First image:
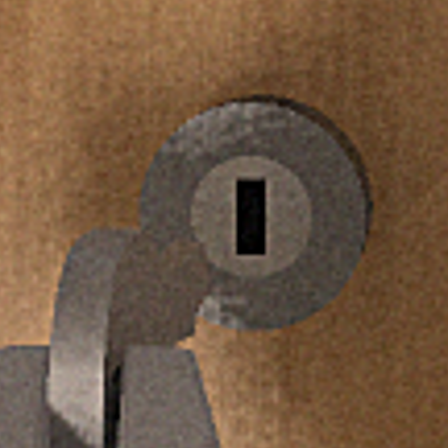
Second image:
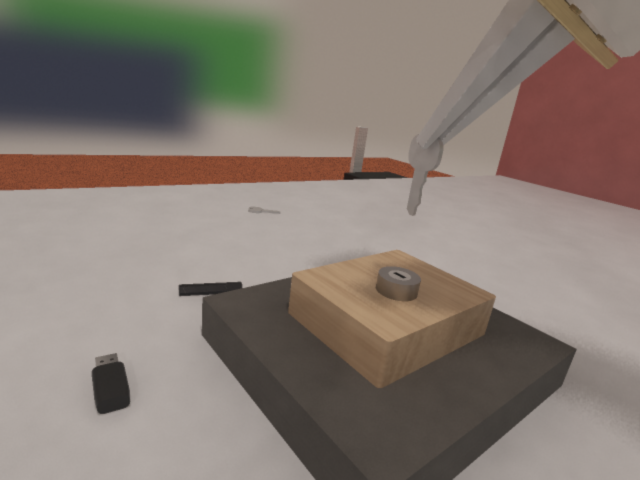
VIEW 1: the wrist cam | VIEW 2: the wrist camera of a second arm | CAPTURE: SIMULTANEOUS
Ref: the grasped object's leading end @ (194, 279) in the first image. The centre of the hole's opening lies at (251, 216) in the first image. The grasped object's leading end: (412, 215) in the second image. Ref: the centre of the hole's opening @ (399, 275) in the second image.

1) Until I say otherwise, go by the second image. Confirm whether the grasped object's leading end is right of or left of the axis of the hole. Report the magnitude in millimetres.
0 mm
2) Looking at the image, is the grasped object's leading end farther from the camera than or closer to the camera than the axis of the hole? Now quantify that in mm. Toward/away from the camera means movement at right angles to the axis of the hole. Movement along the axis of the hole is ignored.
0 mm
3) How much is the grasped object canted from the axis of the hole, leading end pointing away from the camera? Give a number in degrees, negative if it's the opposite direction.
0.0
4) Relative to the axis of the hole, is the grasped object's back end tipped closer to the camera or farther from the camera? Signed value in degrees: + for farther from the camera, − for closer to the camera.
0.0
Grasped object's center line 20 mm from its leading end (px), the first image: (153, 325)
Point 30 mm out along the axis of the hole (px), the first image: (210, 262)
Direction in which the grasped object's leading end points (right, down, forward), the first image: [0.14, 0.03, 0.99]
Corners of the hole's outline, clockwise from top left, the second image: (392, 273), (396, 272), (406, 277), (403, 278)
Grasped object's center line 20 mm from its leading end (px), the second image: (419, 181)
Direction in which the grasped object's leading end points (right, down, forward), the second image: [-0.11, 0.93, 0.34]
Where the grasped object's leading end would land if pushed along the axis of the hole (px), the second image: (399, 275)
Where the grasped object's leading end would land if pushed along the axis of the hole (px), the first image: (251, 216)
